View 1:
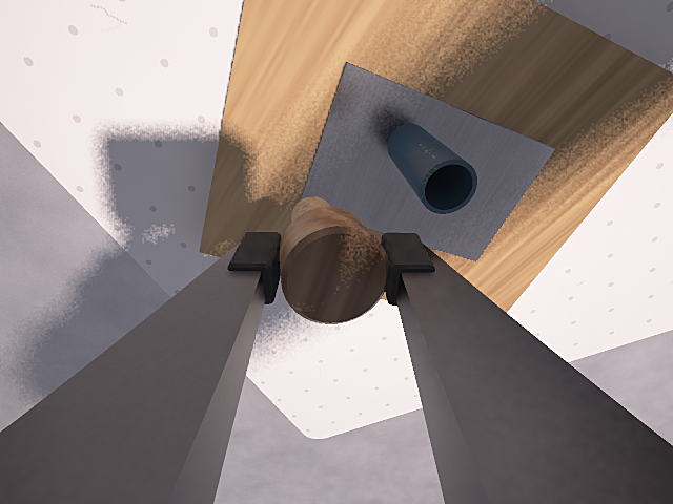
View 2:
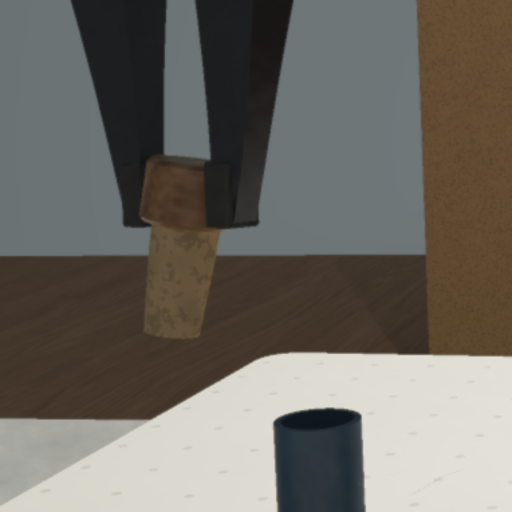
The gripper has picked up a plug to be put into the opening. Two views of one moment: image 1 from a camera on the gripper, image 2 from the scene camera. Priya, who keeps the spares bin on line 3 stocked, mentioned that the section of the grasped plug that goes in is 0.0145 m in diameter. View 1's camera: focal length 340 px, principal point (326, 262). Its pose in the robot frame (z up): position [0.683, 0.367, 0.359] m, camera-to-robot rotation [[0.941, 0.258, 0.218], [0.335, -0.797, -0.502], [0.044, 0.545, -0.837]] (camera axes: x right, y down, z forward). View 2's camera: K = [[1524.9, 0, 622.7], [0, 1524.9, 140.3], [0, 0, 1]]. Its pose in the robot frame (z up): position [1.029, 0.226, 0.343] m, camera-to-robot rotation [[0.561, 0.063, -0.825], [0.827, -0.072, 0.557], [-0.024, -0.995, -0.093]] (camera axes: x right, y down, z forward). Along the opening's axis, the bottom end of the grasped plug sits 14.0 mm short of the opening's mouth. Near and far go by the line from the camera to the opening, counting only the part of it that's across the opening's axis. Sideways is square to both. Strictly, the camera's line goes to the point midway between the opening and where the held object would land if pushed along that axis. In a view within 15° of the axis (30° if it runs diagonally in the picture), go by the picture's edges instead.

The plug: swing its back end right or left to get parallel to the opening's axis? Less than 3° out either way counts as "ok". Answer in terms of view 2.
Left

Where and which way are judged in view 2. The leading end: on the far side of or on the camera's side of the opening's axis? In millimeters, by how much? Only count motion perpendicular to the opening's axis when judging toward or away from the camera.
31.8 mm to the far side

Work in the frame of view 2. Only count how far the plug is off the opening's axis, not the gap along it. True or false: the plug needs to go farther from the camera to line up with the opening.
False

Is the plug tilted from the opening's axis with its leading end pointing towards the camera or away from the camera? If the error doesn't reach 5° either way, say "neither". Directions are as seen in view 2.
neither

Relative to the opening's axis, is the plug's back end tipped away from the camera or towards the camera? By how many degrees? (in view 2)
0°

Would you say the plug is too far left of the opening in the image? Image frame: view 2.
Yes

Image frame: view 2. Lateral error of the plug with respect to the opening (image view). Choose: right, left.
Left

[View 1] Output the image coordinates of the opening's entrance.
(448, 187)

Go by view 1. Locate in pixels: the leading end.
(312, 217)

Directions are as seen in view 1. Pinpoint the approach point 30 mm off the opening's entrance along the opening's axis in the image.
(491, 232)

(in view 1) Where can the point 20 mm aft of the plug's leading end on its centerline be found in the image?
(322, 243)

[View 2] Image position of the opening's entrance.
(317, 419)

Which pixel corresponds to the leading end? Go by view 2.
(171, 332)

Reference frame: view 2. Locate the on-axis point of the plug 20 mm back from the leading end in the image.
(183, 243)

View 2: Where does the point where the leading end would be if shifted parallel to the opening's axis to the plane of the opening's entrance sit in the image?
(174, 394)

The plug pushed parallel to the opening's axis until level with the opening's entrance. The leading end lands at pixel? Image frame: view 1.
(312, 198)
